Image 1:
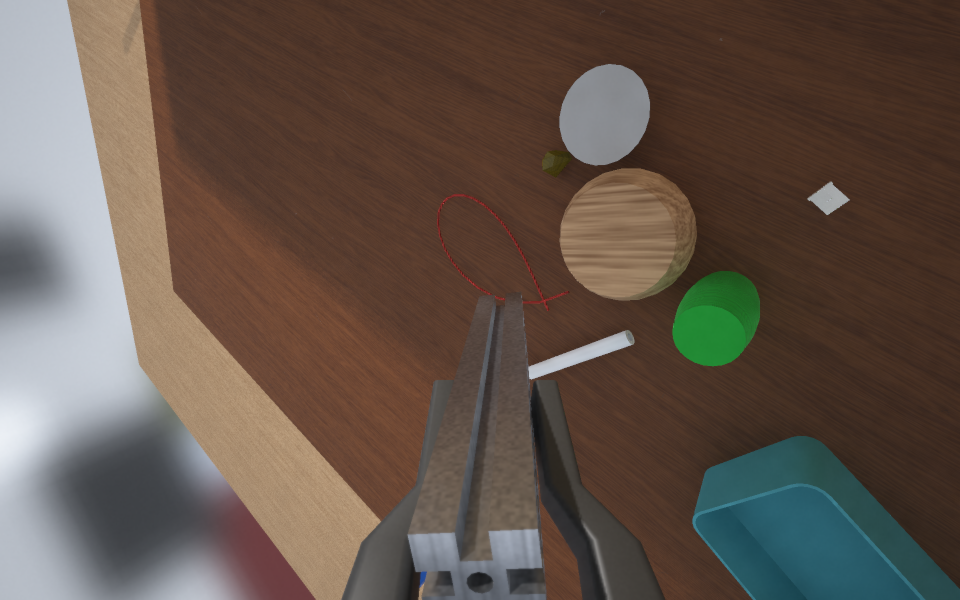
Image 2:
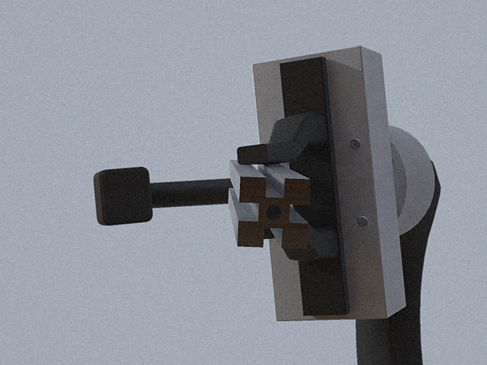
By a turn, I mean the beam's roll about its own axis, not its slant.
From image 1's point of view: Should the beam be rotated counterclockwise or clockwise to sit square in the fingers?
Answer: Clockwise
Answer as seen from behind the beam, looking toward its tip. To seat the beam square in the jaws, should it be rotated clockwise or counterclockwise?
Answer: Clockwise
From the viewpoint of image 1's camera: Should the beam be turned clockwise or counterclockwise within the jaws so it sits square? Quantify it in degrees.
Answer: Clockwise, 8°
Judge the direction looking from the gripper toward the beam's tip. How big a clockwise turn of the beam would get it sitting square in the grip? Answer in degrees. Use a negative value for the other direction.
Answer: 8
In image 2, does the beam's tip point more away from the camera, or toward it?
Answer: Toward
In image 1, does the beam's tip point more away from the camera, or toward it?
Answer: Away
